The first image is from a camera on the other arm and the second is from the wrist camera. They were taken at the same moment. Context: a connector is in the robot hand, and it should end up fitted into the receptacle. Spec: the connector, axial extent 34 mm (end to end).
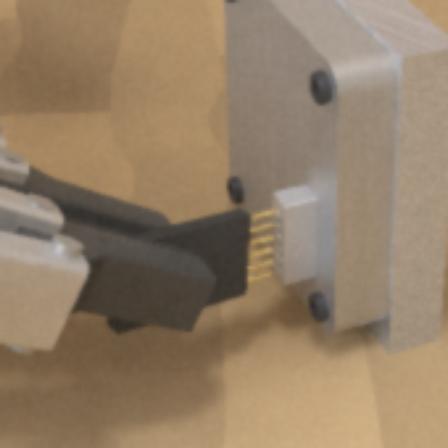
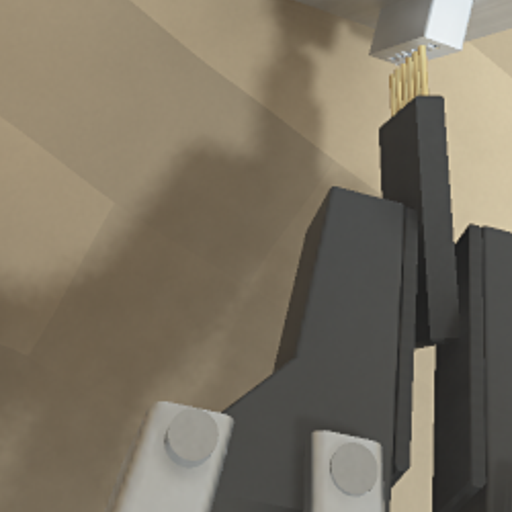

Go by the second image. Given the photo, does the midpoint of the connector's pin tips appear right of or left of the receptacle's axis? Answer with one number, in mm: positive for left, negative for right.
0.5
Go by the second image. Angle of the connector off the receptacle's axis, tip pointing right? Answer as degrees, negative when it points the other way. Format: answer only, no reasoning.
-16.6
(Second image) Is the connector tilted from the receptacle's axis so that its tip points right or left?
left
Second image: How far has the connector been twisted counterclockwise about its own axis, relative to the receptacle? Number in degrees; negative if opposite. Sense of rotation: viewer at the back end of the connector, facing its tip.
7.5
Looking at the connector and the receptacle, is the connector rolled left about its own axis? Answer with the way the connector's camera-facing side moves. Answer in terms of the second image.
yes
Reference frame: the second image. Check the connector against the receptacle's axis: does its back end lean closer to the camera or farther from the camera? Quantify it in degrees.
4.1 degrees closer
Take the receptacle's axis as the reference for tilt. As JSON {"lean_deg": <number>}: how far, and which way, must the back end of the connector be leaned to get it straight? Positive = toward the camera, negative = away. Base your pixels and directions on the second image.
{"lean_deg": -4.1}
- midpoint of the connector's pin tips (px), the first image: [272, 243]
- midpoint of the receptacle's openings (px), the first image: [278, 239]
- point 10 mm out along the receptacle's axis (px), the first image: [228, 252]
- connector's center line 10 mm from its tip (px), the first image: [228, 255]
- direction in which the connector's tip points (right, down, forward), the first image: [0.71, -0.17, 0.68]
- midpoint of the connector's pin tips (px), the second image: [406, 61]
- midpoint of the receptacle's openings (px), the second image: [412, 52]
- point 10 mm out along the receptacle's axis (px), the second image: [394, 129]
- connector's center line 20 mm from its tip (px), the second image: [415, 221]
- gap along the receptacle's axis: 1.1 mm
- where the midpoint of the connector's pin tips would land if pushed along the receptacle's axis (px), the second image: [408, 52]
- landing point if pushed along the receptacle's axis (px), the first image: [278, 241]
